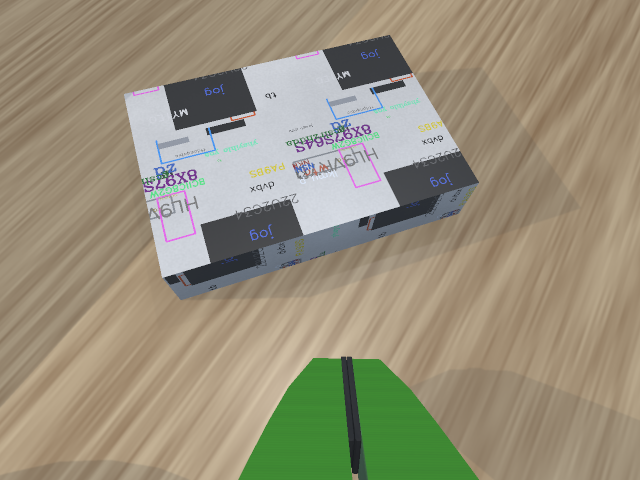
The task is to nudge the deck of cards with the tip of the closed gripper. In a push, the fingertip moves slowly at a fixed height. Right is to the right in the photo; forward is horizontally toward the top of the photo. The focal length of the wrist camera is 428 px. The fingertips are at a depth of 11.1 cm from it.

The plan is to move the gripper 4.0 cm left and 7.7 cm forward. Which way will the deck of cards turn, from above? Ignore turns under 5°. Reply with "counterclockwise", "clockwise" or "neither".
clockwise
